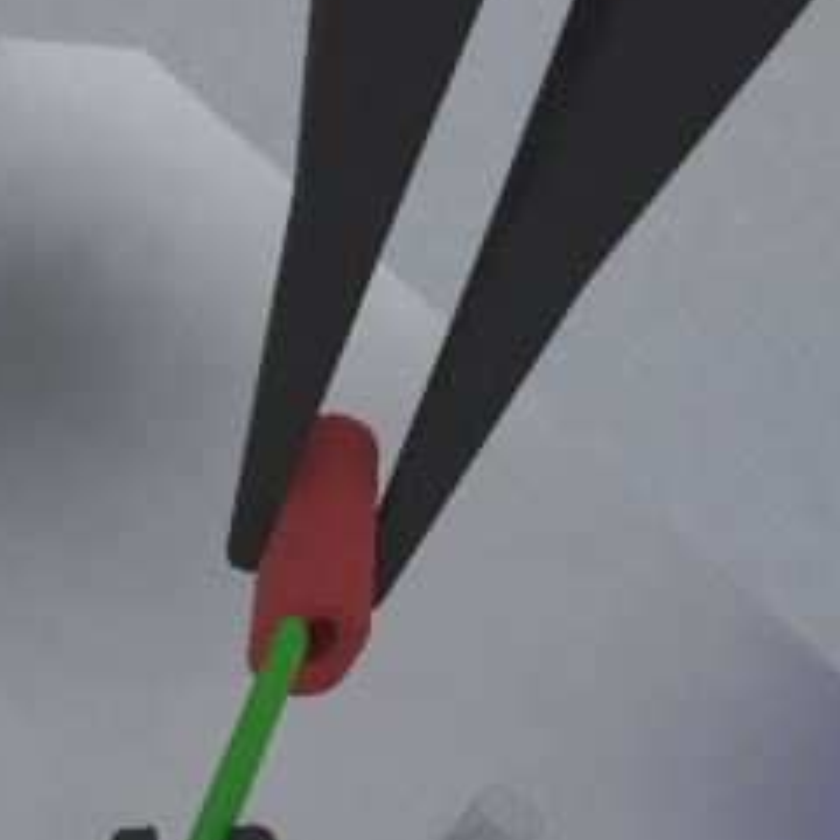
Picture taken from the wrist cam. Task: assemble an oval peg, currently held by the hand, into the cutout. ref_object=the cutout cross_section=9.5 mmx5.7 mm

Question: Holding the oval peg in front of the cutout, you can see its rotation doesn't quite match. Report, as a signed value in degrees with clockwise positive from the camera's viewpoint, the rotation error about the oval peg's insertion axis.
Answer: -18.0 degrees

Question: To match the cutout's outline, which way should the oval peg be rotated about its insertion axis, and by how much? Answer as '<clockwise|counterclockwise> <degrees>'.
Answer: clockwise 18.0

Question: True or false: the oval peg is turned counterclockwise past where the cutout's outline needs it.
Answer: True

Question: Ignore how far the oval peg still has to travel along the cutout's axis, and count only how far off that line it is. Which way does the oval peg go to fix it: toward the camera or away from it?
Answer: Away from the camera, 6.4 mm.

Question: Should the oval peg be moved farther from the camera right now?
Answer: Yes

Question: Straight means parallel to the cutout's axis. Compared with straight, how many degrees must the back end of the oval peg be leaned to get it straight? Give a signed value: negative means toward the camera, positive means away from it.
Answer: +3.3°

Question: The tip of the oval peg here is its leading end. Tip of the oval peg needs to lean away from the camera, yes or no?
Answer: No

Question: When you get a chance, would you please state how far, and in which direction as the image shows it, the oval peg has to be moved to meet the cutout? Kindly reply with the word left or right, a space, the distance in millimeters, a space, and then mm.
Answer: right 3.3 mm

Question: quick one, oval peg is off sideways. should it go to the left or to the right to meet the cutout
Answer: to the right

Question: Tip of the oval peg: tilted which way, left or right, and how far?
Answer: 10.8° to the right
